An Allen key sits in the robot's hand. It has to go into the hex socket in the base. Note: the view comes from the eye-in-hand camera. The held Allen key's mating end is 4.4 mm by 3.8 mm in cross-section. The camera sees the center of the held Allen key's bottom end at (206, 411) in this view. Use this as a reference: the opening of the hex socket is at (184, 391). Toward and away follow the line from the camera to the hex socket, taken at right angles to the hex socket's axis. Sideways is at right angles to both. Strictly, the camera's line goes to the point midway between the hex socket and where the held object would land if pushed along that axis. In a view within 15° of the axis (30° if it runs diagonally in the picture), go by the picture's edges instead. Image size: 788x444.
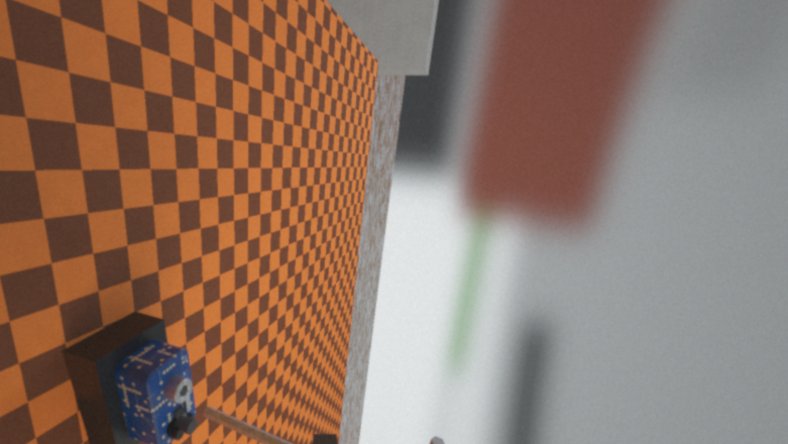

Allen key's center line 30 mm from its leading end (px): (271, 441)
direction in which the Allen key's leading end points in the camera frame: [-0.92, -0.27, 0.28]
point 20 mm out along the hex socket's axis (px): (226, 405)
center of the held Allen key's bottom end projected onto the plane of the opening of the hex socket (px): (187, 404)
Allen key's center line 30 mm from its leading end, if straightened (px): (272, 434)
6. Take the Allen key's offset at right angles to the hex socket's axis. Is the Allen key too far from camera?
Yes
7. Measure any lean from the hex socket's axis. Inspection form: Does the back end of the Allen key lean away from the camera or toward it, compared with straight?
The back end leans 4° away from the camera.
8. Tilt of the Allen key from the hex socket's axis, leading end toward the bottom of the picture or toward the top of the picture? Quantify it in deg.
up, 4 deg
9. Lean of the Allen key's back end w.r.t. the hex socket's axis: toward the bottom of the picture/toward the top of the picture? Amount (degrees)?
down, 4 deg
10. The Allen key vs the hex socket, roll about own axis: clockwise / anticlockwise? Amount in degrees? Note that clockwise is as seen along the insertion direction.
Hard to tell from this view: somewhere between 8 deg clockwise and 30 deg anticlockwise. I'd look again from closer, or from another side.
